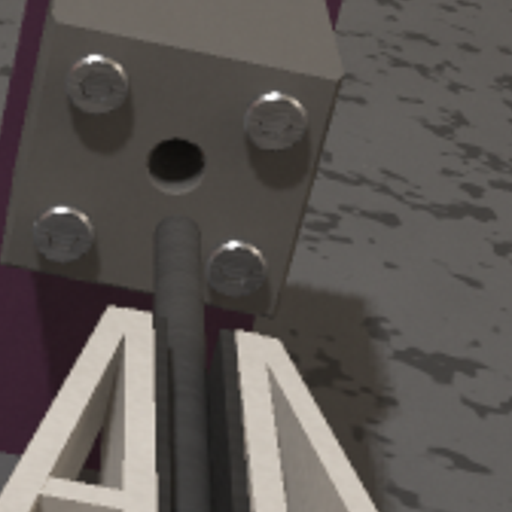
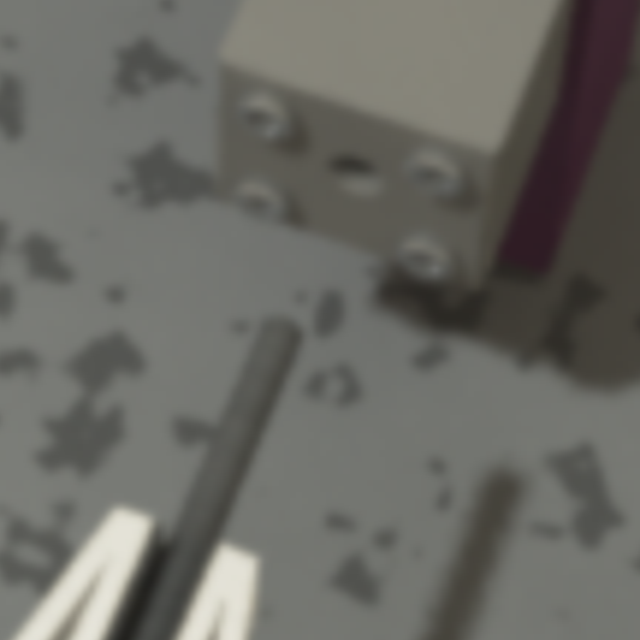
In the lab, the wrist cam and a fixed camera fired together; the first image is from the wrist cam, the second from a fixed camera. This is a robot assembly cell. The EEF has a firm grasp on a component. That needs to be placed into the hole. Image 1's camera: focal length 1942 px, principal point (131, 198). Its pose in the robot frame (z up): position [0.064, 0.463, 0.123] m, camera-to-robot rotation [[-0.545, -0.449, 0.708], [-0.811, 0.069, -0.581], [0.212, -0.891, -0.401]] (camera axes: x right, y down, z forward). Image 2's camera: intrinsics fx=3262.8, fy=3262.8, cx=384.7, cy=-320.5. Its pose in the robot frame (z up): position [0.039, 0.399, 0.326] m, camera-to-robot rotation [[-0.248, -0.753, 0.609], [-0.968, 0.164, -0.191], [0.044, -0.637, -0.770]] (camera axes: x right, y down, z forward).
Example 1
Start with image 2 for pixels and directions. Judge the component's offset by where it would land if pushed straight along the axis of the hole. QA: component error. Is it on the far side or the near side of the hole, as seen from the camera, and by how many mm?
Near side, 1 mm
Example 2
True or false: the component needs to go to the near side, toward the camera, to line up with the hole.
False
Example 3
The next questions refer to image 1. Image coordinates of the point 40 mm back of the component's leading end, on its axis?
(182, 492)
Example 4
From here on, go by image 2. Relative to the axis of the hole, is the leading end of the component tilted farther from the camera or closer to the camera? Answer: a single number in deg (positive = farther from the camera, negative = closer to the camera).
-2
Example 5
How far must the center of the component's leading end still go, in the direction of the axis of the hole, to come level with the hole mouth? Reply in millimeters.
18 mm
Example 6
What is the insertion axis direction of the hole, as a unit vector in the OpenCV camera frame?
[0.34, -0.71, 0.61]
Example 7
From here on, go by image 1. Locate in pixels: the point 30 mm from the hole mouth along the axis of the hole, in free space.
(180, 308)
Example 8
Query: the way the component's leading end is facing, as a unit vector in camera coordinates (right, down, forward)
[0.01, -0.43, 0.90]
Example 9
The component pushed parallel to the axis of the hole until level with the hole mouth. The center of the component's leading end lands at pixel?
(174, 152)
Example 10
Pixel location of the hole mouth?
(176, 166)
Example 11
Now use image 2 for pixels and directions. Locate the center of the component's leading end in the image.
(284, 325)
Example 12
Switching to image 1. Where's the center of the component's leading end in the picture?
(177, 233)
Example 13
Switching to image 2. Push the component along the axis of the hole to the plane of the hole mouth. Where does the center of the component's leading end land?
(353, 167)
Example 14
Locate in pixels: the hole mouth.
(357, 175)
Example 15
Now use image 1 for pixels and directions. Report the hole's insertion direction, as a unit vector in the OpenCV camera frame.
[0.01, -0.41, 0.91]
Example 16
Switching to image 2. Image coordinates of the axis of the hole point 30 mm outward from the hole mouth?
(243, 440)
